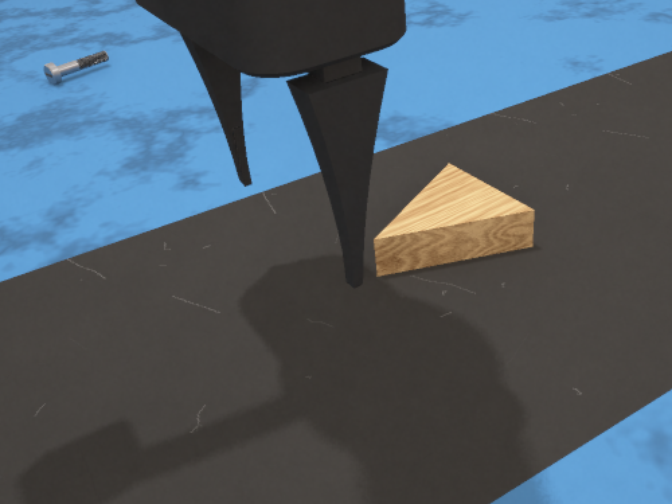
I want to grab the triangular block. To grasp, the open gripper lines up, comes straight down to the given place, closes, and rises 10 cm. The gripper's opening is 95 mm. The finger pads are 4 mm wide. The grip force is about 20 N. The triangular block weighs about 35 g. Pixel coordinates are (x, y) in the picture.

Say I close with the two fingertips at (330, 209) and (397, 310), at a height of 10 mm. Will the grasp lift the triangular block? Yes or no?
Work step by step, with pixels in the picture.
Way in: clear.
Between the pads: nothing. They close 3 mm to the side of it.
Answer: No
